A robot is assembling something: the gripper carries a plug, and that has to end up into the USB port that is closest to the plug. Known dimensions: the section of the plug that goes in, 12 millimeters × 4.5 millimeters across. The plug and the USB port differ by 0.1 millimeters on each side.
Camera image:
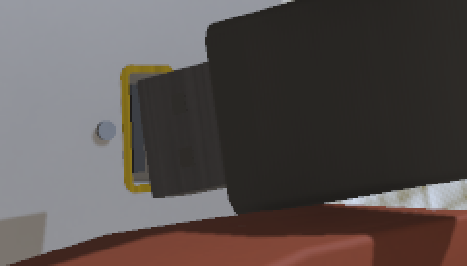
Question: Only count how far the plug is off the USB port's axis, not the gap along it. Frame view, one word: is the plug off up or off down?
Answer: down
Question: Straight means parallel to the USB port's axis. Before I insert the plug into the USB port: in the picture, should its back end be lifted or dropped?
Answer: Dropped
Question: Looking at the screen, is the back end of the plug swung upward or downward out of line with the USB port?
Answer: upward
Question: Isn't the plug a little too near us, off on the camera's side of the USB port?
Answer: Yes
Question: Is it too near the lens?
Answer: Yes
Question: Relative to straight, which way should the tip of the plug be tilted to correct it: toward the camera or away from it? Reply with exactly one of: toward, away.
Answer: away
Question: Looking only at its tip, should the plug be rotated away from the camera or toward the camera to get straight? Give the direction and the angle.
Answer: Away from the camera, 3.5°
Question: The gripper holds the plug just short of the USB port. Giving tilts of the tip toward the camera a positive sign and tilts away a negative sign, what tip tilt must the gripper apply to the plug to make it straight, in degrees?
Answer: -3.5°
